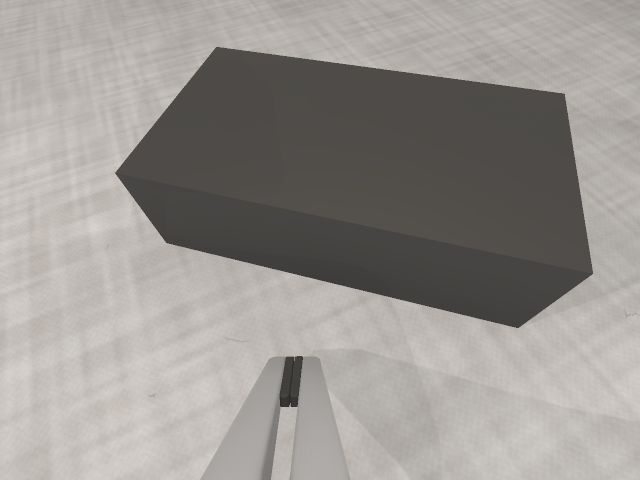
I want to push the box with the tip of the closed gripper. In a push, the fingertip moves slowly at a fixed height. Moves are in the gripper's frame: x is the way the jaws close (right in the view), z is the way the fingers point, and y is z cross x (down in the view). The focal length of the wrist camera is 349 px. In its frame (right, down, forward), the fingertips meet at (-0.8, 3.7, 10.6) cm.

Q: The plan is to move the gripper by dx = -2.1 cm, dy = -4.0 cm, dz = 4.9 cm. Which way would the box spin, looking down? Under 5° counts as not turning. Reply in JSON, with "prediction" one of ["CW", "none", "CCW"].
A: {"prediction": "CW"}
